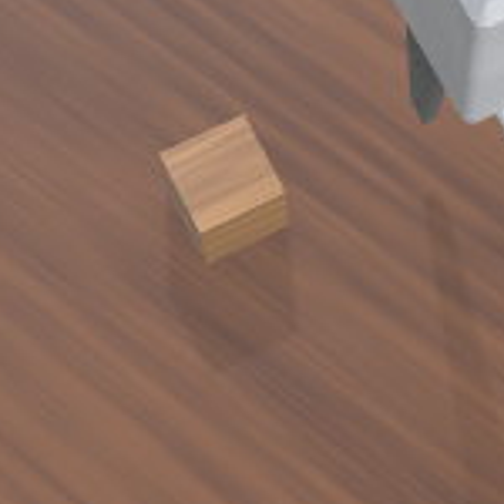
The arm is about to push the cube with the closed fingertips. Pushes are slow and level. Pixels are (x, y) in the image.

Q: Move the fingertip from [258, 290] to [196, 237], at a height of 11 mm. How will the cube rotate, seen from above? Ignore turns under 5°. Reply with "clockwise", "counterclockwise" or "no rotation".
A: clockwise
